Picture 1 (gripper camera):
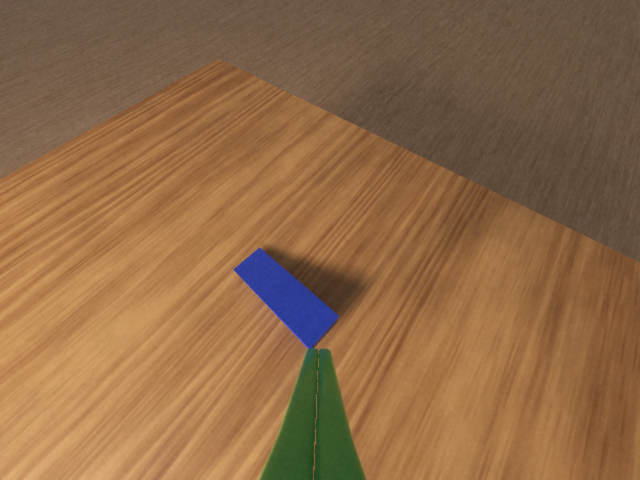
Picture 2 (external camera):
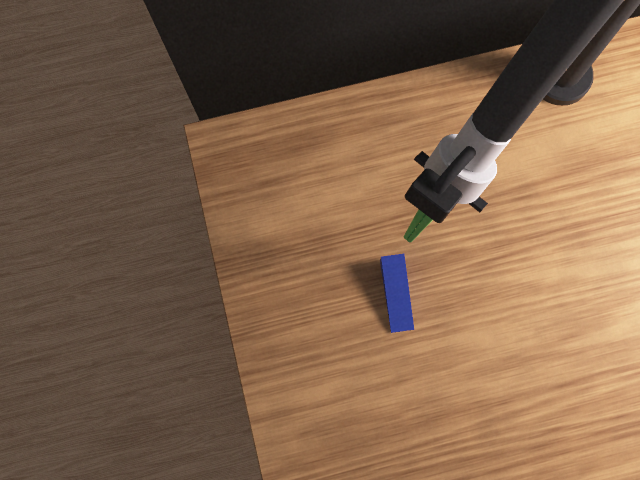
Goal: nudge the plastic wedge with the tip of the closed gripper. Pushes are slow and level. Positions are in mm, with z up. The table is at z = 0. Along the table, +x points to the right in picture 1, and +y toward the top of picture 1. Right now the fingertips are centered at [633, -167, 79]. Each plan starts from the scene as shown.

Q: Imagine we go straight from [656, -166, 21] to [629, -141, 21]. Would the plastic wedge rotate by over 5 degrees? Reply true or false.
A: false

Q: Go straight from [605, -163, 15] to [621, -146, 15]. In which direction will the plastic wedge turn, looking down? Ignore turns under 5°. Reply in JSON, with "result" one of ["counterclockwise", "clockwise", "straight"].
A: {"result": "counterclockwise"}

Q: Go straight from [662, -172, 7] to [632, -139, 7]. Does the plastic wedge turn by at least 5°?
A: No.

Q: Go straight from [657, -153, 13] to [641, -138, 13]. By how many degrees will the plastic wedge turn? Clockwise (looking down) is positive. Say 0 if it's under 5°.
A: 0

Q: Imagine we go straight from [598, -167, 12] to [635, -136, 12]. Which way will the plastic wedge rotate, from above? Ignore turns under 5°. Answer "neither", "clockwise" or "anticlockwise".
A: anticlockwise

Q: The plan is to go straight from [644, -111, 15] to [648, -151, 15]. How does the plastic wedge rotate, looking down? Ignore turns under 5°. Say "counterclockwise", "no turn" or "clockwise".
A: clockwise

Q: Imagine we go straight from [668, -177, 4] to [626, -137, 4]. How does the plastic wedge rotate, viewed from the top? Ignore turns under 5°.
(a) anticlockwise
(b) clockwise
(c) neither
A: c

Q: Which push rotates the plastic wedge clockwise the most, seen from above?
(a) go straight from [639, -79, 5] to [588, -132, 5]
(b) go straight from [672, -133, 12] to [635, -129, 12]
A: (b)
